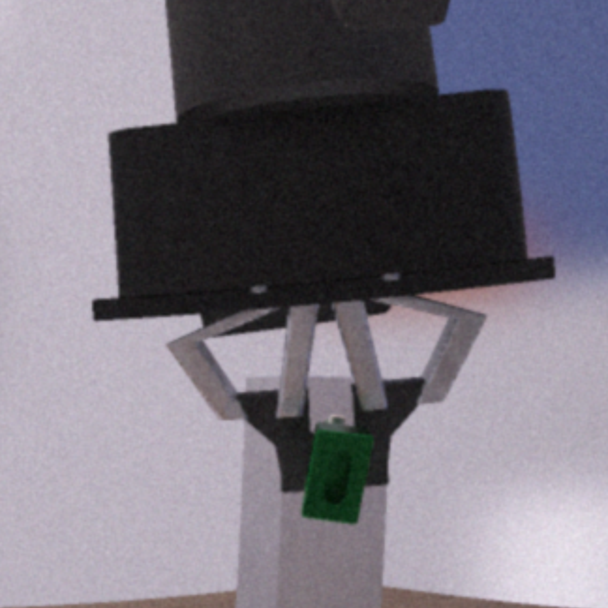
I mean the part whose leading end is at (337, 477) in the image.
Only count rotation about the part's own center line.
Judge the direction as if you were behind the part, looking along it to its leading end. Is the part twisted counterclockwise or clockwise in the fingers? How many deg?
12 degrees counterclockwise

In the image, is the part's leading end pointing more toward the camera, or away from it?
toward

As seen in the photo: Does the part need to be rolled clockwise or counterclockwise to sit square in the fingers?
counterclockwise
